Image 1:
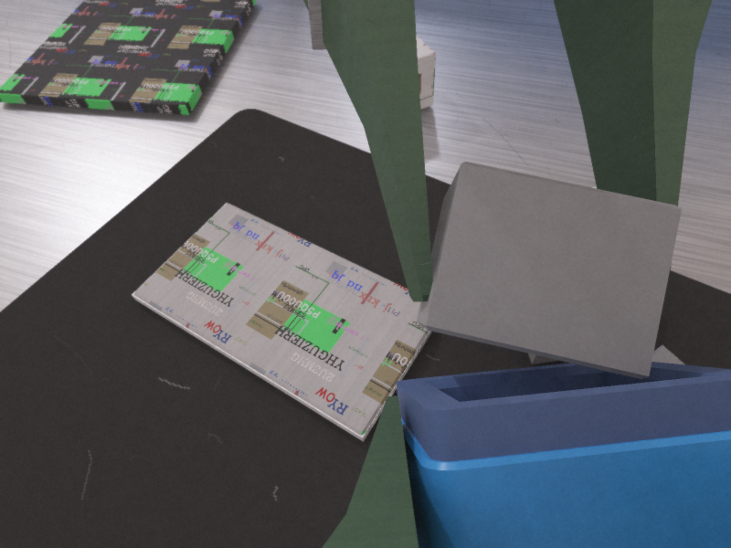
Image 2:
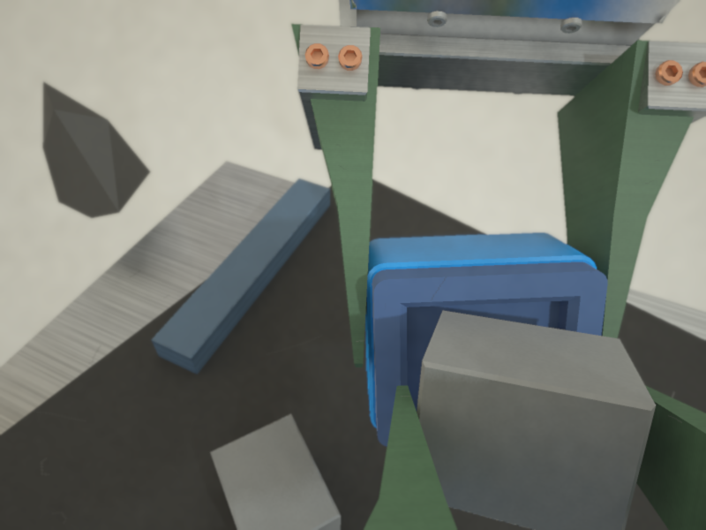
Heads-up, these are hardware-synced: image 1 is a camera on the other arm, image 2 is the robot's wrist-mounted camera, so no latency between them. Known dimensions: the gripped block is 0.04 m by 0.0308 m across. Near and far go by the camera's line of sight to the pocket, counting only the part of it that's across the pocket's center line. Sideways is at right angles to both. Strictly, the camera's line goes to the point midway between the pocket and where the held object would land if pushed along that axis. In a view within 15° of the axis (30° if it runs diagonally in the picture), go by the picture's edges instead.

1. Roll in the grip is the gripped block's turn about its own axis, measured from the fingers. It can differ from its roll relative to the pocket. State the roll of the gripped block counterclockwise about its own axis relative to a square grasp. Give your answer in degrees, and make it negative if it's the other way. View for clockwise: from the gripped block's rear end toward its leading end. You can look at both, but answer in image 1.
-6.1

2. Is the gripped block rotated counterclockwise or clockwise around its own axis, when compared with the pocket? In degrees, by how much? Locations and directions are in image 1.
Clockwise, 5.4°

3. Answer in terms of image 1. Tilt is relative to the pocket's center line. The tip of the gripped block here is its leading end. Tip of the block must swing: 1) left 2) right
2

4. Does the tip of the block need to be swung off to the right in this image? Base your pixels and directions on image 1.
Yes.

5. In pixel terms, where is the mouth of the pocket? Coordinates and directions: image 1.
(547, 378)

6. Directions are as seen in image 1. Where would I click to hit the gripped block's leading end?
(513, 347)

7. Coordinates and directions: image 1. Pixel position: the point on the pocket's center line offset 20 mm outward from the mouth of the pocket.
(534, 281)

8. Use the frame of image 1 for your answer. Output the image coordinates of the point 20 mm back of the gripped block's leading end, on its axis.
(533, 254)

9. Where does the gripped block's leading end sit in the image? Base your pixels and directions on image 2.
(517, 380)

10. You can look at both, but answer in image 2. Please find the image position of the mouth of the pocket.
(487, 364)

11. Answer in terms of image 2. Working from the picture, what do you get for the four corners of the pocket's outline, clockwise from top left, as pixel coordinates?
(407, 310), (571, 303), (560, 413), (408, 420)

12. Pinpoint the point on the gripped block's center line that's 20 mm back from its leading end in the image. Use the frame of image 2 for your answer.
(518, 423)

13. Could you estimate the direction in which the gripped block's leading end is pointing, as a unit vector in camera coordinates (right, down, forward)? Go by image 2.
[0.30, -0.23, 0.93]

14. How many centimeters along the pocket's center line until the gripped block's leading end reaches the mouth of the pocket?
0.68 cm

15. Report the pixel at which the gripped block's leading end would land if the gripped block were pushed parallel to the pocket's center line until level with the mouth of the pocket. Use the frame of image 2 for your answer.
(508, 367)

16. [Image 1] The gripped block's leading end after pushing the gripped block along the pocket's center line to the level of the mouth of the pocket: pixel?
(517, 380)

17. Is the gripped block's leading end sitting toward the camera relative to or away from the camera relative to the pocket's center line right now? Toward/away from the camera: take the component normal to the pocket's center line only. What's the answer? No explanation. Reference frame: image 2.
Away
